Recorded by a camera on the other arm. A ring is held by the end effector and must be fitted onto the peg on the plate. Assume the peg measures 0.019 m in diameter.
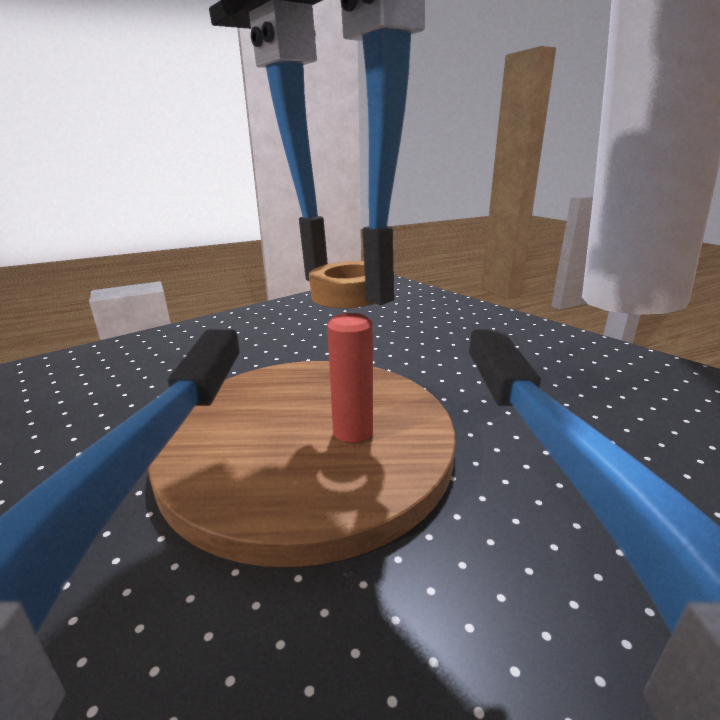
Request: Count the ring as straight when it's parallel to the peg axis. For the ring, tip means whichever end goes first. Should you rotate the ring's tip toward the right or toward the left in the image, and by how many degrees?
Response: Toward the left, 2.3°
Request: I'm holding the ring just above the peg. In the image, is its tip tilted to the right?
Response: Yes
